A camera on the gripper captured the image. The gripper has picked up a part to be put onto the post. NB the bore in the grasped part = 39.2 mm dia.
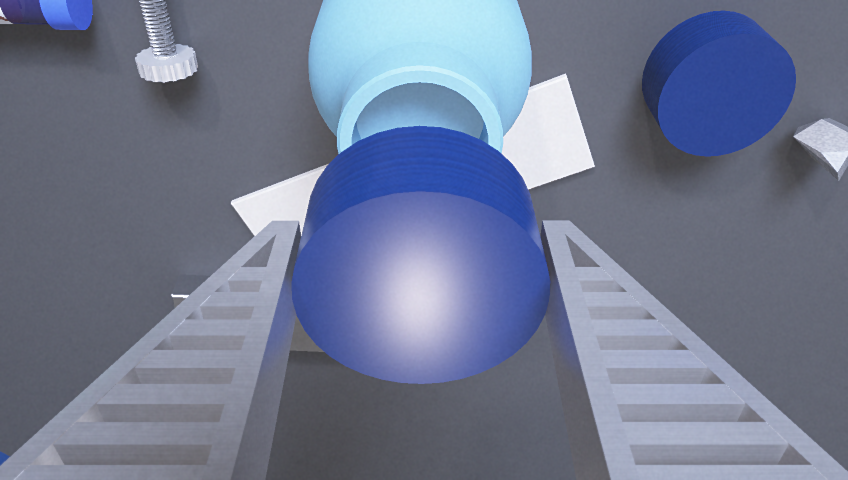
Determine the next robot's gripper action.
It's lined up and straight, so slide it straight on.

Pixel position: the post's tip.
(420, 146)

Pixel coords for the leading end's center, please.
(420, 225)

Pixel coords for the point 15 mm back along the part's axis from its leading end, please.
(420, 276)

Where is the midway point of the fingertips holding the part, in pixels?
(420, 244)

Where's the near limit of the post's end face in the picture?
(420, 70)

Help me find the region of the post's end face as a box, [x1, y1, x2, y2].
[339, 70, 499, 211]

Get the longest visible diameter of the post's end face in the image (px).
160

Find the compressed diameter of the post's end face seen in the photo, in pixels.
140

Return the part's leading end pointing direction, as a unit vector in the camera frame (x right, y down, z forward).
[0.00, -0.62, 0.79]

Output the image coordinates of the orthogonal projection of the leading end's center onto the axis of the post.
(420, 225)

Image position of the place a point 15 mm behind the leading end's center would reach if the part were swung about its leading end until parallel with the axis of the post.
(420, 276)

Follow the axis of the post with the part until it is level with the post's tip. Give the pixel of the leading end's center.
(420, 146)

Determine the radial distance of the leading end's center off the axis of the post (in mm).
0
